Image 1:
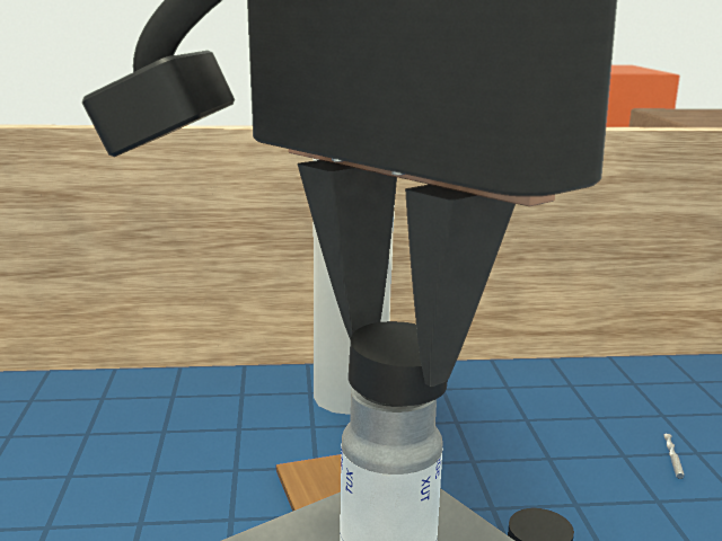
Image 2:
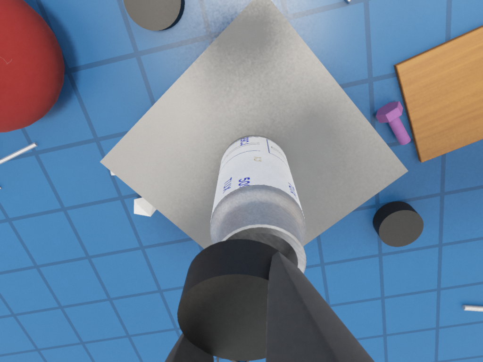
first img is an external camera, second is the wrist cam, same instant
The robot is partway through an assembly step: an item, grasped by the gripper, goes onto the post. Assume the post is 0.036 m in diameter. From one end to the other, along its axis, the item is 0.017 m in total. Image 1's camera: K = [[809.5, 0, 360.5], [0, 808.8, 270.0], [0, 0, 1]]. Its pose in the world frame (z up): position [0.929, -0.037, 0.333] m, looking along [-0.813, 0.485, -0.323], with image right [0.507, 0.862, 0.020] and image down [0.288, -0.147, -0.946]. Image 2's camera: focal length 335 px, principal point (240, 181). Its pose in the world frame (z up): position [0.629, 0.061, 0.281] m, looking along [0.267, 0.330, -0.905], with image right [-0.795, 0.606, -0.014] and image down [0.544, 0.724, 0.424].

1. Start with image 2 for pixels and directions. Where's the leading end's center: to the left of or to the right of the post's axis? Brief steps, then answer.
Leading end at (241, 282), post at (259, 265)
Gap along the axis ≈ 7.8 mm
Pushed straight on, it lands at (241, 268)
Its miss has a component of 17.8 px to the left
Scale that way ≈ 2.58 px/mm
Offset = 17.8 / 2.58 = 6.9 mm
Final answer: Left

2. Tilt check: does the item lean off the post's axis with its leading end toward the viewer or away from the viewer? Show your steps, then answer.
If it were straight, the item would be seen about 42° from end-on
It's seen about 45° from end-on
Its tail end leans 45 - 42 = 3° away from the viewer, so its leading end points toward the viewer
Final answer: Toward

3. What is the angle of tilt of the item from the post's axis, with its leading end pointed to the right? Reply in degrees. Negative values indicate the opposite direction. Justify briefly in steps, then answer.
Leading end at (241, 282)
10 mm back along its center line: (240, 304)
If it were straight, that would be at (241, 303)
The difference has a component of 1.1 px to the left
At about 2.93 px/mm, that's 1.1 / 2.93 = 0.4 mm
Its tail end leans asin(0.4 / 10) = 2° that way, so its leading end points to the right
Final answer: 2

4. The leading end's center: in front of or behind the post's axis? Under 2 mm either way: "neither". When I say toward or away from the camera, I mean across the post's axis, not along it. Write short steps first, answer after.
Image 2: leading end at (241, 282), post at (259, 265)
Image 1: leading end at (397, 380), post at (393, 389)
Let g be the gap along the axis, d the offset away from image 2's camera, and s the offset to the right in image 2
s ≈ -6.9 mm
In image 2 it looks 5.9 mm out along the axis: 0.63 g + 0.77 d + 0.03 s = 5.9
In image 1 it looks 3.8 mm out along the axis: 0.89 g - 0.02 d + 0.46 s = 3.8
Solving: g = 7.9 mm, d = 1.5 mm
Final answer: neither

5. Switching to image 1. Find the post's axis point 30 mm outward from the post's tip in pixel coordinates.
(396, 323)

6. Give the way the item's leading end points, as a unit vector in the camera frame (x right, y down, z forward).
[-0.06, 0.93, 0.36]

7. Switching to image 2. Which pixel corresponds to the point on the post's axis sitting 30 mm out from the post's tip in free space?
(263, 328)

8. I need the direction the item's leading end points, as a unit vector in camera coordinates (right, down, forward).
[0.05, -0.47, 0.88]

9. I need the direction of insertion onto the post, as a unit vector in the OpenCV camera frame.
[0.01, -0.42, 0.91]

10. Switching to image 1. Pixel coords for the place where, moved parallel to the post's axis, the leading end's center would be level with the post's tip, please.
(396, 397)
